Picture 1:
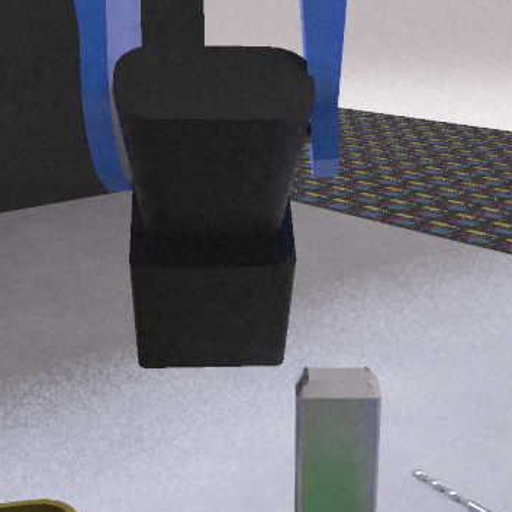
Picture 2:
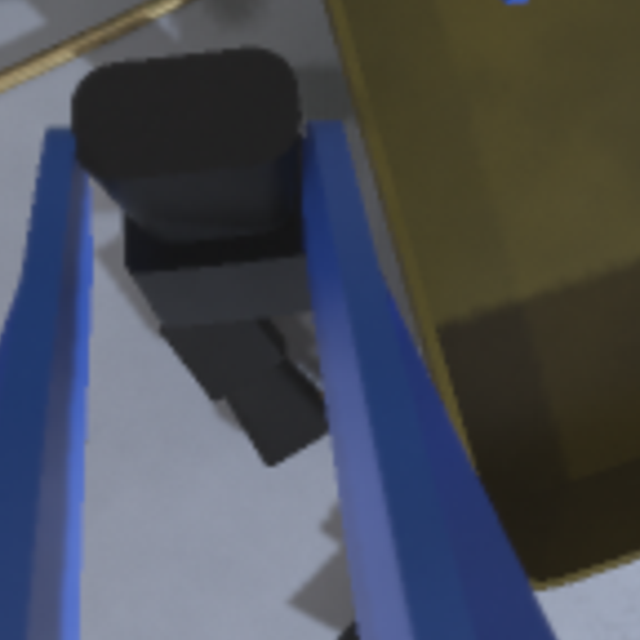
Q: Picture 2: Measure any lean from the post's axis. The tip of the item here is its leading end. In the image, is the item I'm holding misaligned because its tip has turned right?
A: Yes

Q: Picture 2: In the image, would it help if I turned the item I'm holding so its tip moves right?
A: No

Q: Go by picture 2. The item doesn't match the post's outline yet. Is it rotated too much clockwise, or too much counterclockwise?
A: It's rotated too much counterclockwise.

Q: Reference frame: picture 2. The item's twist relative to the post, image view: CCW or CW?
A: CCW

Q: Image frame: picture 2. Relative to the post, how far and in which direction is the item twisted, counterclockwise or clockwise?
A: It's twisted 4° counterclockwise.

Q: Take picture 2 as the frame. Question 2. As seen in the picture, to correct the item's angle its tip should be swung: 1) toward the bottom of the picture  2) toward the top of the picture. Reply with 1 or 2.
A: 2

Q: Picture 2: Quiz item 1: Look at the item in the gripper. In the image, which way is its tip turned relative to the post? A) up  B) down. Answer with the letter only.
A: B

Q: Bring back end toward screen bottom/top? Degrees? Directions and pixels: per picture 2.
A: Toward screen bottom, 31°

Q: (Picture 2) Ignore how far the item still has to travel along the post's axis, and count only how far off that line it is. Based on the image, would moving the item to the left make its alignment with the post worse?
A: No

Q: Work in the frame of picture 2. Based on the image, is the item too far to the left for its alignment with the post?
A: No

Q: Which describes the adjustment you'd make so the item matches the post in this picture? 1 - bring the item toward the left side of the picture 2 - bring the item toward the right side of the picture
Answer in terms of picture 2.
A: 1

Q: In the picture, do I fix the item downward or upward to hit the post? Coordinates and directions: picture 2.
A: Fix it upward in the picture.

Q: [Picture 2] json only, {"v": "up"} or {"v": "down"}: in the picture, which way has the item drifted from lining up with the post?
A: {"v": "down"}
